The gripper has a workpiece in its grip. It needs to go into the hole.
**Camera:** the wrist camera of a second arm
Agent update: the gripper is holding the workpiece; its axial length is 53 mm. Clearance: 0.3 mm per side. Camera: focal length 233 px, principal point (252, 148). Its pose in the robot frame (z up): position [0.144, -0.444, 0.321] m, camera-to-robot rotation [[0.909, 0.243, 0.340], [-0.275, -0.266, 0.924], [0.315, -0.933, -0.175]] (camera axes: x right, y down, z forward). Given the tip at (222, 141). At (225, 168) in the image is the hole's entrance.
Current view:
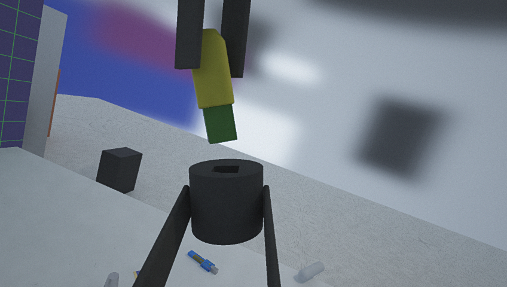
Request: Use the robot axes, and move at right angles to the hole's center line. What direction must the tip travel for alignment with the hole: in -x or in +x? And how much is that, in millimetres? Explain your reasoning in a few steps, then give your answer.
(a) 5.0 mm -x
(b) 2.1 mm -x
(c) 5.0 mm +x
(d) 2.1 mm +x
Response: Move right ≈ 1.5 mm, along [0.94, -0.15, 0.31]
Move away from the camera ≈ 3.9 mm, along [0.18, 0.98, -0.05]
x: 1.5 × 0.94 + 3.9 × 0.18 = 2.1 mm
So: d
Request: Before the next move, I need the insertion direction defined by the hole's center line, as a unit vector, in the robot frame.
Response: [0.30, -0.10, -0.95]
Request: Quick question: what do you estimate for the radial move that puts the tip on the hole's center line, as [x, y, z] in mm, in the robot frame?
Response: [2.1, 3.6, 0.3]
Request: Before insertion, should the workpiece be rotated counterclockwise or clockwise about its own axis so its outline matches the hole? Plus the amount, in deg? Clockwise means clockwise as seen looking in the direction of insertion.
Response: Clockwise, 16°
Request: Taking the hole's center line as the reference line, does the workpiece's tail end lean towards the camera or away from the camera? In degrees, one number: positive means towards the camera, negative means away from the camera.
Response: -2
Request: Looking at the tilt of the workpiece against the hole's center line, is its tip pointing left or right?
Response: Right
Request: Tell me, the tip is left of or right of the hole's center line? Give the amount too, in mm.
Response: Left, 1.5 mm
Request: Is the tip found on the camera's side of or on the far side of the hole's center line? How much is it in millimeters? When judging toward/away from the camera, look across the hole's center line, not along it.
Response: Camera's side, 3.9 mm
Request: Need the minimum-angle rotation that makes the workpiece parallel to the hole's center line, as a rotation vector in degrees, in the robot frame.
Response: [3, 8, 0]
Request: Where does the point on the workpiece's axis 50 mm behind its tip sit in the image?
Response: (205, 41)
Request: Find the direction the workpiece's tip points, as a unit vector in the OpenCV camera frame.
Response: [0.15, 0.98, 0.16]
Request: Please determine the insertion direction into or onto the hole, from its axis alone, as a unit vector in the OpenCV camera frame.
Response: [0.00, 0.98, 0.17]
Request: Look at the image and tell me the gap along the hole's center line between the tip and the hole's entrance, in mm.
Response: 16.2 mm
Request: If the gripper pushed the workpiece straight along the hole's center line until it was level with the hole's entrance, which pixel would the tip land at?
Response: (222, 170)
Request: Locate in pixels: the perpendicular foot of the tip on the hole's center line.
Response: (225, 139)
